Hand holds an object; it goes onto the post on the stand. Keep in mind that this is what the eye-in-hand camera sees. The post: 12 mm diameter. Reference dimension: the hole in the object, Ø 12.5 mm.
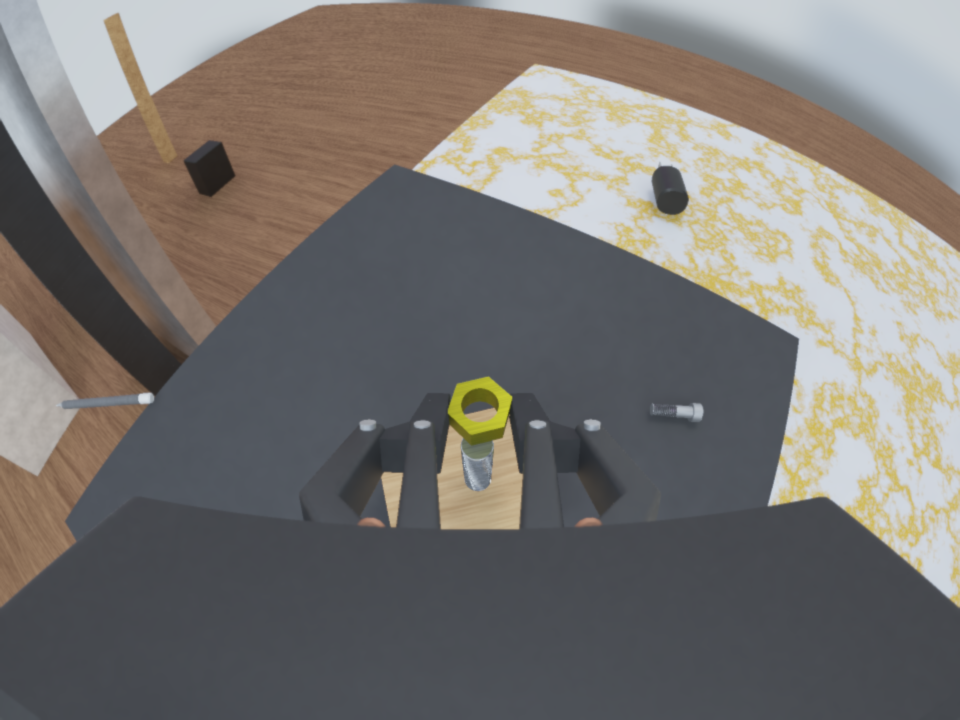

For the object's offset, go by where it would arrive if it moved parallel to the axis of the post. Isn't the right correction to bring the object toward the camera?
Yes
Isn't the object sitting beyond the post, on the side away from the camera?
Yes
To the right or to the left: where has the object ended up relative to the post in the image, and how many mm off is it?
To the right, 1.1 mm
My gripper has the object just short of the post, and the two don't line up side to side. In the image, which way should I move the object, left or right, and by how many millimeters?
Left, 1.1 mm
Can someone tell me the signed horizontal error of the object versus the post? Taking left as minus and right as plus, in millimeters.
+1.1 mm
